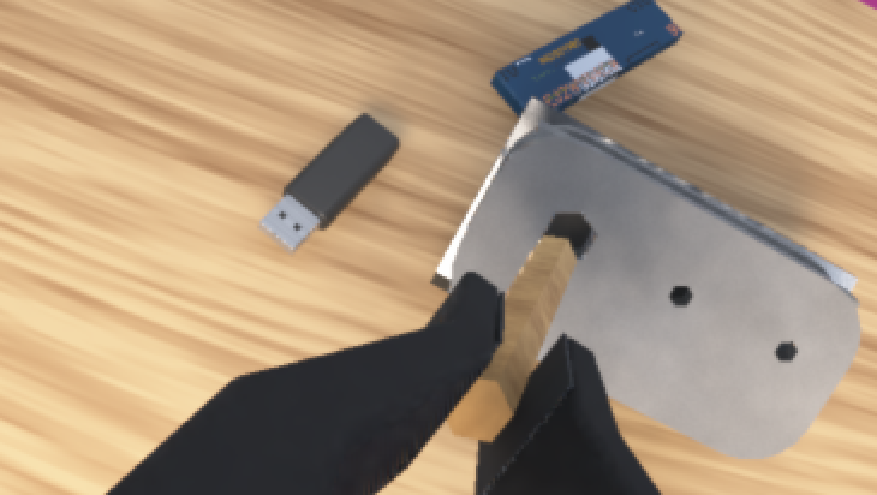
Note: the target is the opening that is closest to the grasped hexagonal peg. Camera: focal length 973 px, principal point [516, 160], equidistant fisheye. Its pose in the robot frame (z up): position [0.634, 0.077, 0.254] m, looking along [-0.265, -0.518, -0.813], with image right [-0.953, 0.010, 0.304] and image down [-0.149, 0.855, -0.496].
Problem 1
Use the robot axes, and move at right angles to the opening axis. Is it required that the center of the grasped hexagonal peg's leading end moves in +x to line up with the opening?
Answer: No
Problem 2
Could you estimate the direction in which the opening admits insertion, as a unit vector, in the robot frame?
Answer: [-0.28, -0.65, -0.70]
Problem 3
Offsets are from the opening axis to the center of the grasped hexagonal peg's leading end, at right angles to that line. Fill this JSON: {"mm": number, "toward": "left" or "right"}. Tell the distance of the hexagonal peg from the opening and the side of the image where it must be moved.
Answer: {"mm": 4, "toward": "right"}
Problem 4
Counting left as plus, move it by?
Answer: -4 mm
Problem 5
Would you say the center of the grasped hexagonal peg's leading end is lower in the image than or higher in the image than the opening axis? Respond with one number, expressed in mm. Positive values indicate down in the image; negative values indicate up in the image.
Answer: +2
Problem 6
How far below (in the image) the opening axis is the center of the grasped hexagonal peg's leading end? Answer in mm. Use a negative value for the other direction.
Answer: +2
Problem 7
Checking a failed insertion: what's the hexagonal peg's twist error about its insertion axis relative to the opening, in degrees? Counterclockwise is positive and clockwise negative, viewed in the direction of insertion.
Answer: -7.4°
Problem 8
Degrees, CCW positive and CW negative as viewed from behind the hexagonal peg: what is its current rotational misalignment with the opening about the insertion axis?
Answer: -7.4°
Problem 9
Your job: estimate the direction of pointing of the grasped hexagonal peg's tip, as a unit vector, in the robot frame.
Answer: [-0.39, -0.63, -0.67]
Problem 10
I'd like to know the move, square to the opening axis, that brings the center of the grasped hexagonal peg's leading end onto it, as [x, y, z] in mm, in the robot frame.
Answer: [-2.9, -1.6, 2.7]
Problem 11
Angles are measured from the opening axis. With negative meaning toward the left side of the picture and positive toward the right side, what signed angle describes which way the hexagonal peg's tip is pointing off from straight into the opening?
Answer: +6.4°
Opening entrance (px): [569, 235]
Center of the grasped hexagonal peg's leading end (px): [553, 257]
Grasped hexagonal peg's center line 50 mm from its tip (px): [517, 326]
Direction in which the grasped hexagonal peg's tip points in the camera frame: [0.16, -0.15, 0.98]
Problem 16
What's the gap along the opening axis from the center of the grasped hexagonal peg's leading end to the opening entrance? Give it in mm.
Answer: Can't tell exactly when looking along the axis: probably 3 to 27 mm. A side view would help.
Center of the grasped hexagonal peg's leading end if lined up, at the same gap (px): [569, 247]
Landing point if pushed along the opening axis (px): [554, 245]
